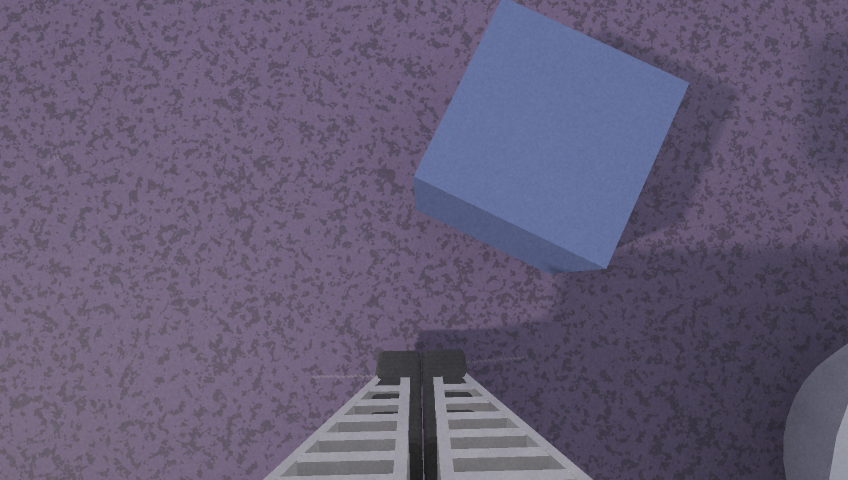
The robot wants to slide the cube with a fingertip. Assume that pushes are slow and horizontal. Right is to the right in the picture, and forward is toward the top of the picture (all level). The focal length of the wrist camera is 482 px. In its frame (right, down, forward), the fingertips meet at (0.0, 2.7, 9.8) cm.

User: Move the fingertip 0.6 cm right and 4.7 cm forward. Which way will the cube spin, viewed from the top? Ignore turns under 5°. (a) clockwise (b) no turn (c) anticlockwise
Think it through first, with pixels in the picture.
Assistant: The push goes from (421, 373) to (451, 148).
In the picture, it goes mostly up.
The center of mass is at (529, 156). Projected to the push's height, it's at (519, 168).
The push's line passes left of the center of mass.
Pushing up, left of the center of mass, turns it clockwise.
Answer: a
